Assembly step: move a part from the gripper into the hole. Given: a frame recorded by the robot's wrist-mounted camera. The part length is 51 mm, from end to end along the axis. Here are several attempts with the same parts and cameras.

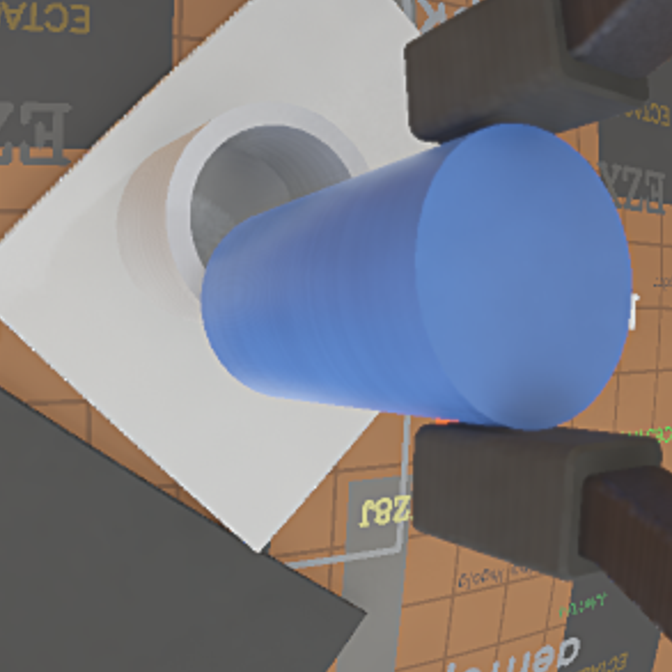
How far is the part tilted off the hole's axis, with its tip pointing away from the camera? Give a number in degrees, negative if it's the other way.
-1
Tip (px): [289, 303]

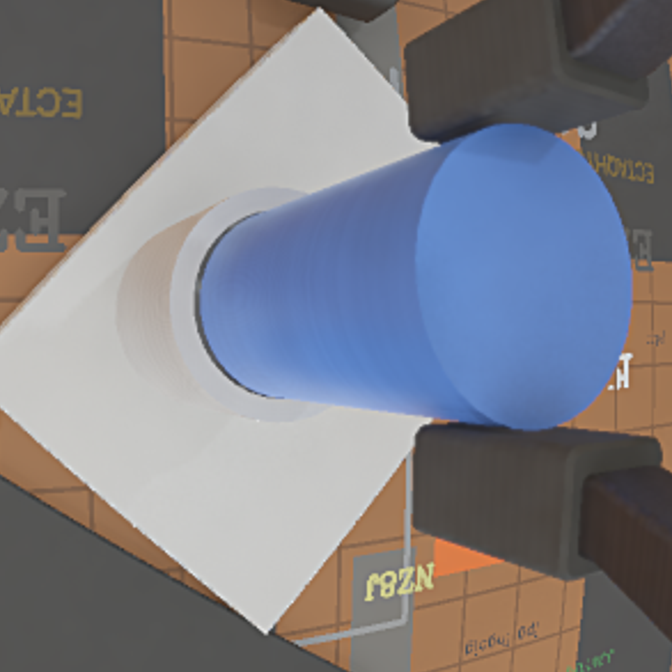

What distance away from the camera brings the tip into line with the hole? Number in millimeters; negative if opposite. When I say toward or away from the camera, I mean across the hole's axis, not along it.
0.1

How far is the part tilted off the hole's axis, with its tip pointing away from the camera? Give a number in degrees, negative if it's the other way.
0
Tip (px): [289, 303]
